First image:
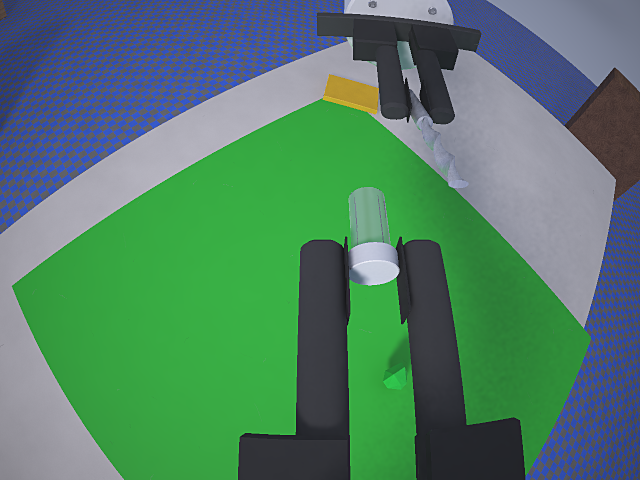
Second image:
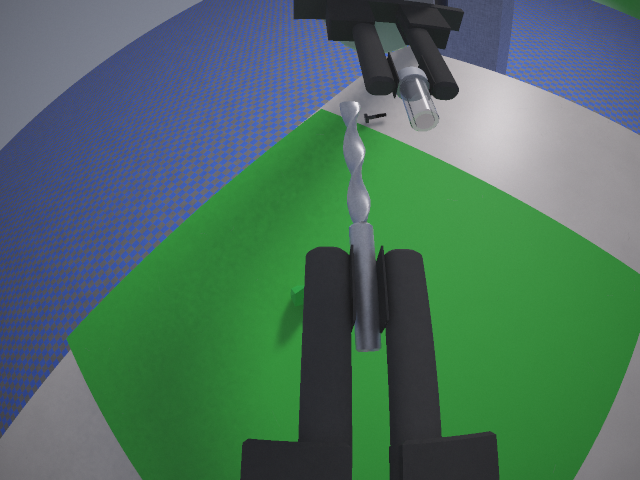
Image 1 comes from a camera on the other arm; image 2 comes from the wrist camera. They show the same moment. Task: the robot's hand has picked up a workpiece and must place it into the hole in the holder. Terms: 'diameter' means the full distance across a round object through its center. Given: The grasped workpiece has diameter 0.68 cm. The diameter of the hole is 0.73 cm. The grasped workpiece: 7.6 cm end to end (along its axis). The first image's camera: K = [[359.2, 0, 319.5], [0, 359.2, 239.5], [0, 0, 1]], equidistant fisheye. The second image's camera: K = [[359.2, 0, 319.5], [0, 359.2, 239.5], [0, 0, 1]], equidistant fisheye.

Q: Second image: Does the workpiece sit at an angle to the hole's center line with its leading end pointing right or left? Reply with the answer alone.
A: Right

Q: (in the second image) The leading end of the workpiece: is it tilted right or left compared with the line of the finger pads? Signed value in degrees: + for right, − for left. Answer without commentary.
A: -4

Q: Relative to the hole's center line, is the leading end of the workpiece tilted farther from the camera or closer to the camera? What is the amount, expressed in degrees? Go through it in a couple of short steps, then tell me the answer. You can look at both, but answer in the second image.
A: Leading end at [349, 104]
50 mm back along its center line: [362, 253]
If it were straight, that would be at [368, 234]
The difference has a component of 22.1 px farther from the camera
At about 1.98 px/mm, that's 22.1 / 1.98 = 11.2 mm
Its rear end leans asin(11.2 / 50) = 13° that way, so its leading end points closer to the camera
=> Closer, 13°

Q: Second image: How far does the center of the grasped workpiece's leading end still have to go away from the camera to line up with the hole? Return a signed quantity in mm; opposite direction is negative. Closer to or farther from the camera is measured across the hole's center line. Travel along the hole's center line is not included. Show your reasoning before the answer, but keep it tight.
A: The second image: leading end at [349, 104], hole at [425, 121]
The first image: leading end at [458, 184], hole at [366, 197]
Let g be the gap along the axis, d the offset away from the second image's camera, and s the offset to the right in the second image
s ≈ -23.3 mm
In the second image it looks -13.5 mm out along the axis: 0.69 g + 0.71 d + 0.09 s = -13.5
In the first image it looks 1.7 mm out along the axis: 0.77 g - 0.55 d + 0.33 s = 1.7
Solving: g = 0.4 mm, d = -16.5 mm
=> +16.5
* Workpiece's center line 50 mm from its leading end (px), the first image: [420, 116]
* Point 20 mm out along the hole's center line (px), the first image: [361, 152]
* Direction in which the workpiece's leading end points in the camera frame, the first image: [0.01, 0.68, -0.73]
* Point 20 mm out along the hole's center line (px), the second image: [439, 162]
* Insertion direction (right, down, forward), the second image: [-0.04, -0.86, 0.50]
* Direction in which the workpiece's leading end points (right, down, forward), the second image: [-0.04, -0.96, 0.28]
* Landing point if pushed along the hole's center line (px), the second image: [349, 103]
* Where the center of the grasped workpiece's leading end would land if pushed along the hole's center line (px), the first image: [458, 185]
